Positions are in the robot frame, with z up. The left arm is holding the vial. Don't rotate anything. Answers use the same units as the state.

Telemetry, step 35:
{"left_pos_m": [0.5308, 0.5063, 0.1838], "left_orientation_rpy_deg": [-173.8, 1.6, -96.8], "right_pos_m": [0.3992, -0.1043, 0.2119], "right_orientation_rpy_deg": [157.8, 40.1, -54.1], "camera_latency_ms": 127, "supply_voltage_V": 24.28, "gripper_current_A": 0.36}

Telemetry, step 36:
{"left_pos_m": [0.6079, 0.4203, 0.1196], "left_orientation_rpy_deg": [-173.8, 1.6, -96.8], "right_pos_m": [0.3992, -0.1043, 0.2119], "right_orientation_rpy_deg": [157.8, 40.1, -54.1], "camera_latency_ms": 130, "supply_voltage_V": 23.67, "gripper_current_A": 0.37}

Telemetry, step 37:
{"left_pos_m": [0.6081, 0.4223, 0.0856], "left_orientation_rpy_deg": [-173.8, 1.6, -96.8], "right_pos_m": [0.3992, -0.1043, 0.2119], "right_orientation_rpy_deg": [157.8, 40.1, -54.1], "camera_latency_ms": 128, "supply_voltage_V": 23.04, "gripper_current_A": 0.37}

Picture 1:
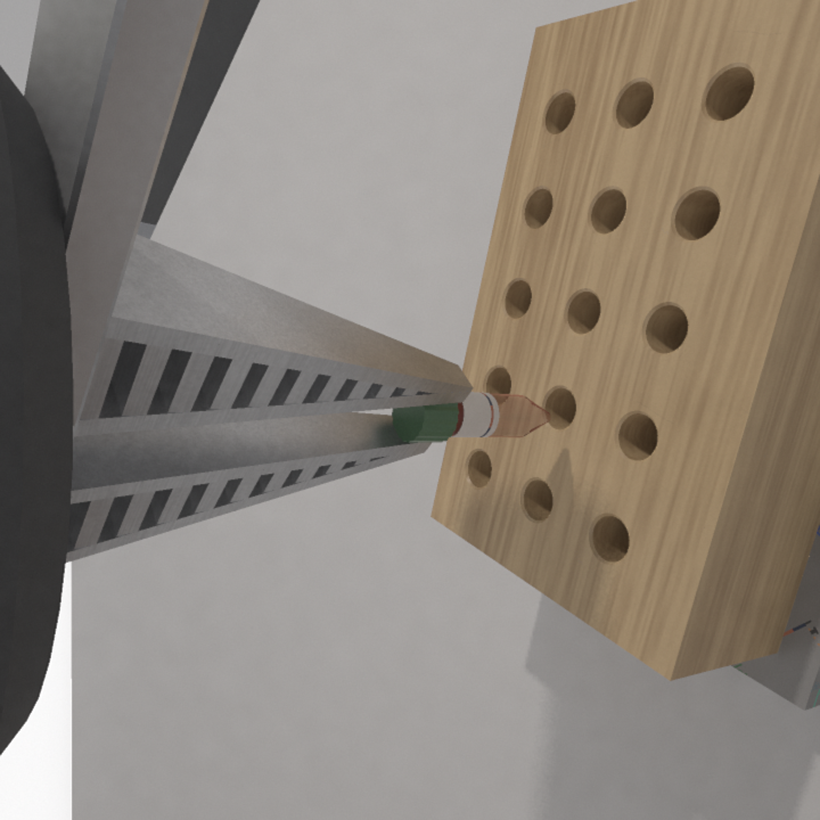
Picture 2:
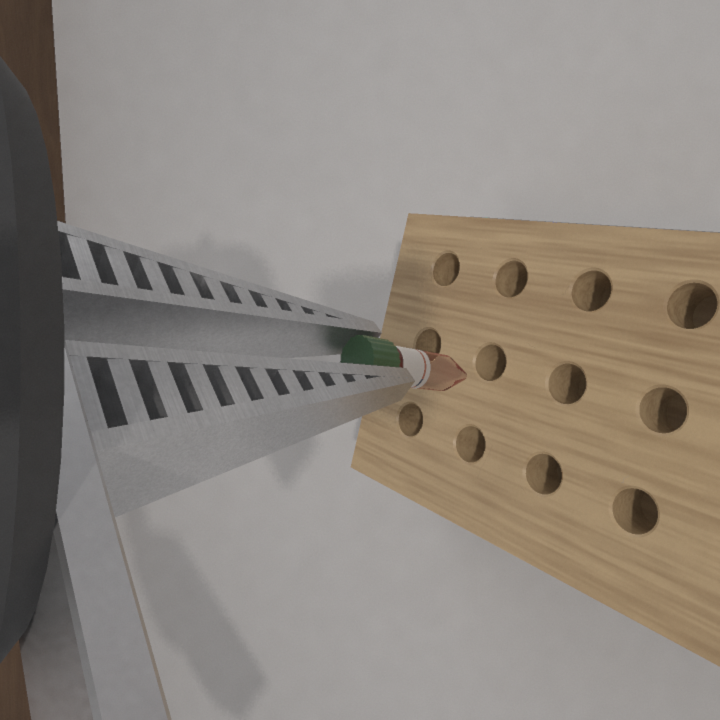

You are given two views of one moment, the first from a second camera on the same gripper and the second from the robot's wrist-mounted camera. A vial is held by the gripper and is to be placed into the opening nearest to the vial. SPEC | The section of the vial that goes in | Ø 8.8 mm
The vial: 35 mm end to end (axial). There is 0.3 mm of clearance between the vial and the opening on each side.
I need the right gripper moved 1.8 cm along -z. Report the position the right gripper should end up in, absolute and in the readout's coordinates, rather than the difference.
[0.3992, -0.1043, 0.1939]
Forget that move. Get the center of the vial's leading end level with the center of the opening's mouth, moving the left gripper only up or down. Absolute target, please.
[0.6081, 0.4223, 0.0781]
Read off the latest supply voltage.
23.04 V
